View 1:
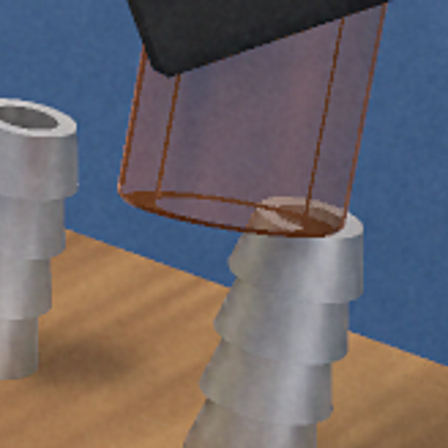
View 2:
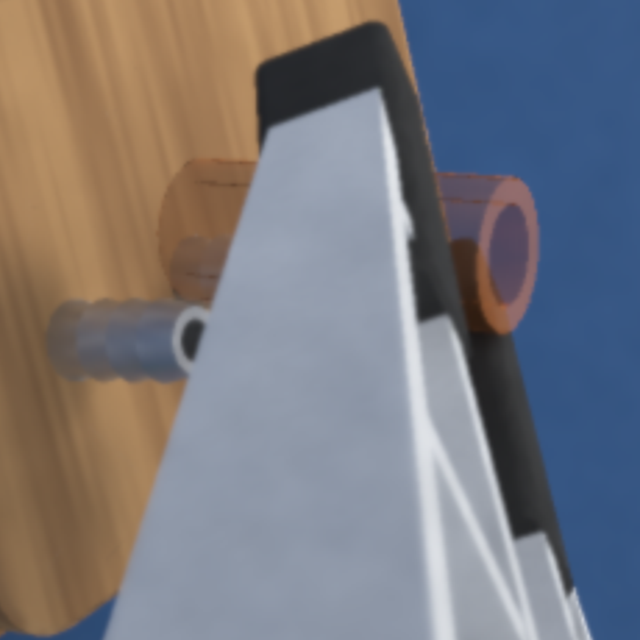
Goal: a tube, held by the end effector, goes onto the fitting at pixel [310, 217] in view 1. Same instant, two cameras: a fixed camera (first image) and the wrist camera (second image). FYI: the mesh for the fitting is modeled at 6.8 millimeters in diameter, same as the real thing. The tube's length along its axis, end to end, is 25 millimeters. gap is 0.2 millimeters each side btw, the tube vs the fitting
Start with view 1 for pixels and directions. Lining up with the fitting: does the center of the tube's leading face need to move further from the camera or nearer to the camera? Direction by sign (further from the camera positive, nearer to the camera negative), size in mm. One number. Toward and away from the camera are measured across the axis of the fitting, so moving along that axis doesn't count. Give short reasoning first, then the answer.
View 1: leading end at (229, 213), fitting at (310, 217)
View 2: leading end at (194, 228), fitting at (195, 340)
Let g be the gap along the axis, d the offset away from view 1's camera, and s the offset to the right in view 1
s ≈ -3.8 mm
In view 1 it looks -0.7 mm out along the axis: 0.95 g + 0.32 d = -0.7
In view 2 it looks -8.4 mm across the axis (down is positive): 0.75 d + 0.67 s = -8.4
Solving: g = 1.9 mm, d = -7.8 mm
So: 7.8
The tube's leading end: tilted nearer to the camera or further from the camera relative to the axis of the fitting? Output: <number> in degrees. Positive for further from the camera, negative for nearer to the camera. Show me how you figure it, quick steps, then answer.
If it were straight, the tube would be seen about 71° from end-on
It's seen about 82° from end-on
Its tail end leans 82 - 71 = 11° further from the camera, so its leading end points nearer to the camera
So: -11
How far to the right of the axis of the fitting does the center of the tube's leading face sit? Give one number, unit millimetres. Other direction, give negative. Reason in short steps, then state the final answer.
Leading end at (229, 213), fitting at (310, 217)
Gap along the axis ≈ 2.0 mm
Pushed straight on, it lands at (219, 253)
Its miss has a component of 79.1 px to the left
Scale that way ≈ 21.03 px/mm
Offset = 79.1 / 21.03 = 3.8 mm
So: -3.8
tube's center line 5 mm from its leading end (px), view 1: (248, 109)
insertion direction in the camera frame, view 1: [-0.14, 0.88, 0.45]
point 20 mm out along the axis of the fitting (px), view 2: (410, 341)
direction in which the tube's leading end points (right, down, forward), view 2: [-0.85, -0.05, 0.53]
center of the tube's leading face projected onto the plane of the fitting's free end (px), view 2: (174, 229)
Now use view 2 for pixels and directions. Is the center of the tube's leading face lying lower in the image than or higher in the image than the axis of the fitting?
higher
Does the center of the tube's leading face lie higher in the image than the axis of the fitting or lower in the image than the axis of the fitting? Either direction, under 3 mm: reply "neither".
higher
